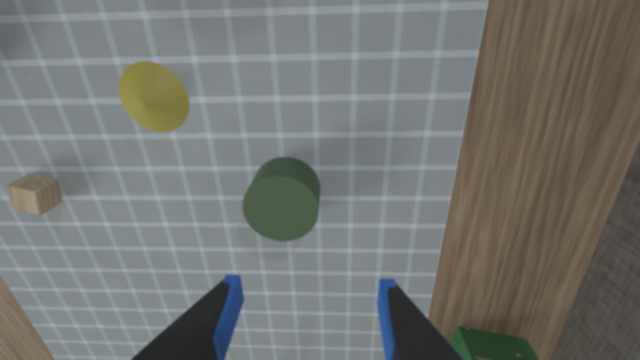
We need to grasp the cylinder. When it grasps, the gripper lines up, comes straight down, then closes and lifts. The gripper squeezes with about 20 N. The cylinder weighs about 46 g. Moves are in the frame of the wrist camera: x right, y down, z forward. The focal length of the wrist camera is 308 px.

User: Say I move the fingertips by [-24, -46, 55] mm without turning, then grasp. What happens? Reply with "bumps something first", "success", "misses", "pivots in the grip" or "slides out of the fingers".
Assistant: success

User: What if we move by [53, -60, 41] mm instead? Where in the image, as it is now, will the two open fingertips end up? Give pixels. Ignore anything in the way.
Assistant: [347, 164] and [453, 165]

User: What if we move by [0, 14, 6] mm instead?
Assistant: [245, 312] and [375, 316]

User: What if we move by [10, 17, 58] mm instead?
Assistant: [279, 282] and [375, 285]

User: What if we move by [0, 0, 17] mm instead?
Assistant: [250, 276] and [371, 279]

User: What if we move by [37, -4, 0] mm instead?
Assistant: [321, 278] and [458, 282]

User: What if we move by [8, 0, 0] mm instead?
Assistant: [258, 287] and [394, 291]

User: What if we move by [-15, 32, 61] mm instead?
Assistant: [243, 302] and [338, 305]
